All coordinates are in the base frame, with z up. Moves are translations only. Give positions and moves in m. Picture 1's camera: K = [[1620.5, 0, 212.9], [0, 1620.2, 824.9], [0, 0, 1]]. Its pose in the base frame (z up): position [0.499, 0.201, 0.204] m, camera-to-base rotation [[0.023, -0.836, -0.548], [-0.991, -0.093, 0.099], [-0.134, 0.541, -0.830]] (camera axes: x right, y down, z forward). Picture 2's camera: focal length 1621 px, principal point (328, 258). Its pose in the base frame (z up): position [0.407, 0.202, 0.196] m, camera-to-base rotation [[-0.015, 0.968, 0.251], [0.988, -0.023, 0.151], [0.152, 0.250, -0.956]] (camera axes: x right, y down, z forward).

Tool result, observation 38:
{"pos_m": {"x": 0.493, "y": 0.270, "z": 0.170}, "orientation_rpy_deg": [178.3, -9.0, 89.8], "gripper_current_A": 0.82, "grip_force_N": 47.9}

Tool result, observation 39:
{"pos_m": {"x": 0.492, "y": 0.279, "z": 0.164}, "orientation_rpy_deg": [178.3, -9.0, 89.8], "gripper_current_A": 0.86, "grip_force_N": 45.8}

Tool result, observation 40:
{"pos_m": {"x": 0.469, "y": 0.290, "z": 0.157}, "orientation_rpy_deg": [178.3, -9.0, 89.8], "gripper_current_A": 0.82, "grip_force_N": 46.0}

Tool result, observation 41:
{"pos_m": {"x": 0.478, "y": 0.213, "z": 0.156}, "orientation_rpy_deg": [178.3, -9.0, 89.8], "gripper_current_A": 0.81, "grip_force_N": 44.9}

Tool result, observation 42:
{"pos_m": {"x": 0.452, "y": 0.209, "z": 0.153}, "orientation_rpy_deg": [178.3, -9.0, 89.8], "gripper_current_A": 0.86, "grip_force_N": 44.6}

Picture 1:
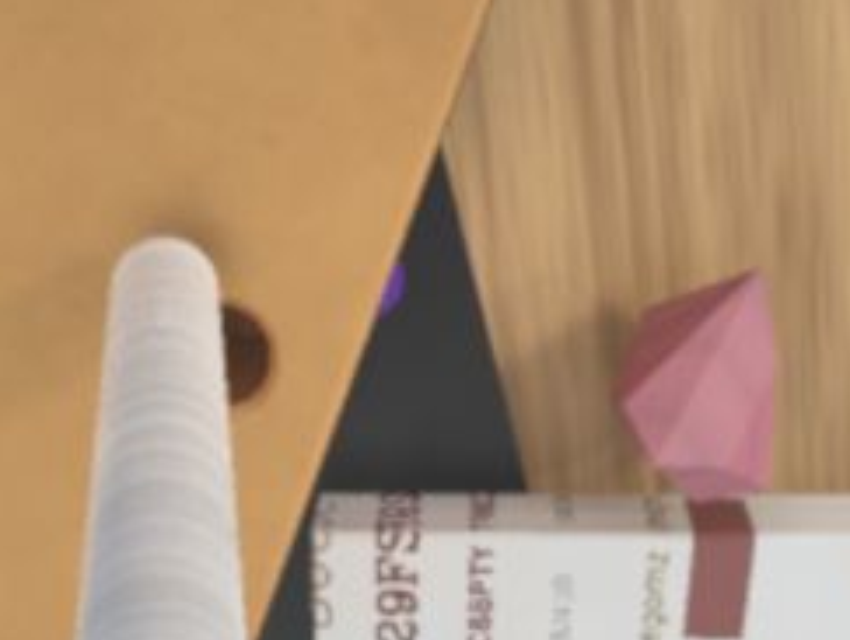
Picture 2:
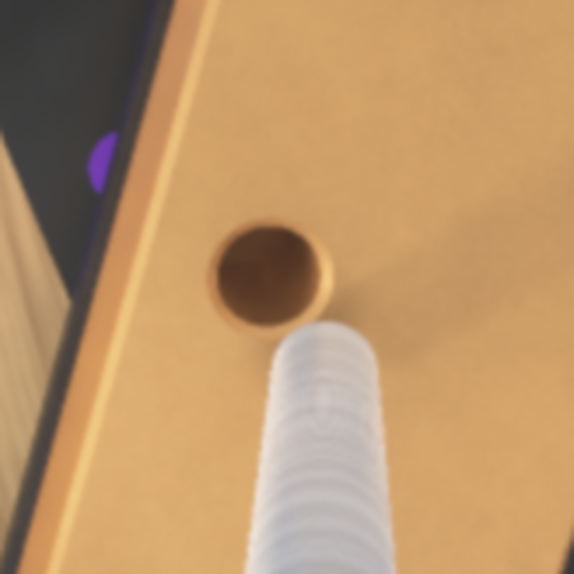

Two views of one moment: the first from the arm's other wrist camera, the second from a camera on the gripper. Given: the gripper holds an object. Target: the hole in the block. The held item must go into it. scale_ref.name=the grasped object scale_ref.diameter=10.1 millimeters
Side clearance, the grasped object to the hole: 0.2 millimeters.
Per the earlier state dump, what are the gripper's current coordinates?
{"x": 0.452, "y": 0.209, "z": 0.153}
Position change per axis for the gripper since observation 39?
{"x": -0.040, "y": -0.070, "z": -0.011}
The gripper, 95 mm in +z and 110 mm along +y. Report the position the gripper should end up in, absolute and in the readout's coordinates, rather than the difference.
{"x": 0.452, "y": 0.319, "z": 0.248}
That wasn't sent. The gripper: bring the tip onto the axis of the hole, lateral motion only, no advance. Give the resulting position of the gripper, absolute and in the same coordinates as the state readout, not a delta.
{"x": 0.444, "y": 0.204, "z": 0.153}
